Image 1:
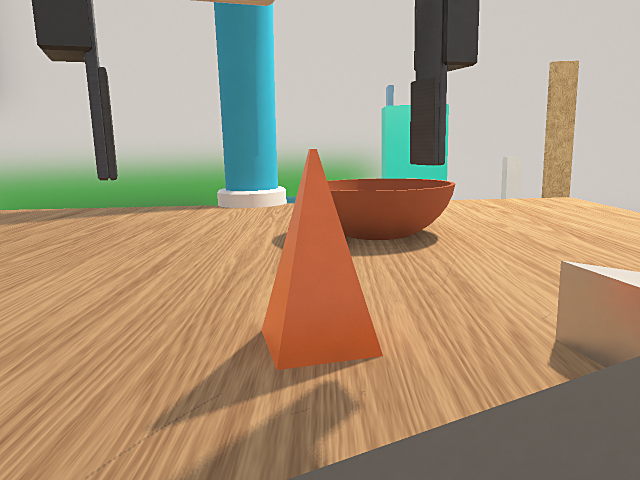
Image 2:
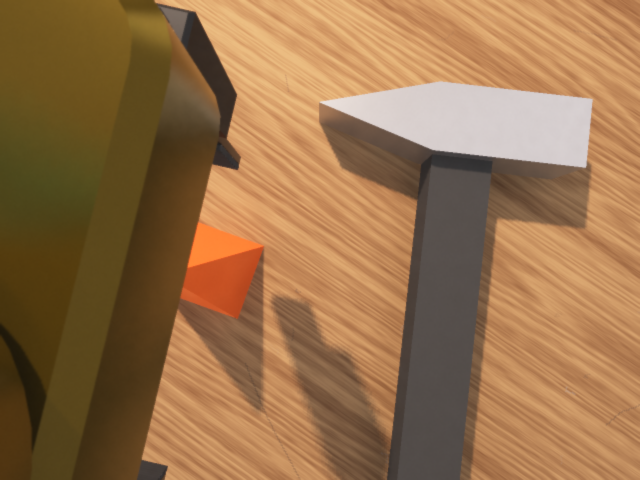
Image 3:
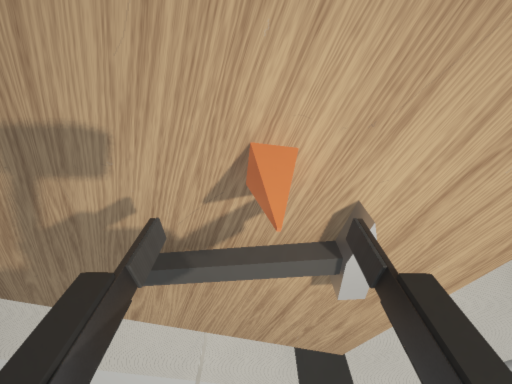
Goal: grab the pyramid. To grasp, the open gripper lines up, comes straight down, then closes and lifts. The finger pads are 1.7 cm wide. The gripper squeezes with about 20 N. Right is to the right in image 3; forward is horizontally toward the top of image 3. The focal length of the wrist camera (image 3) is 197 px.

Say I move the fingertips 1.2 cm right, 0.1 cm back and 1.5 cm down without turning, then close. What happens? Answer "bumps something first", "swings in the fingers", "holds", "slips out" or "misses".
holds

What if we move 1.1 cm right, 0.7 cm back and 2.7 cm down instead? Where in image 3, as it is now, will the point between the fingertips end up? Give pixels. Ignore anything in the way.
(271, 208)

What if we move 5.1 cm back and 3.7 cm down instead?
(256, 240)
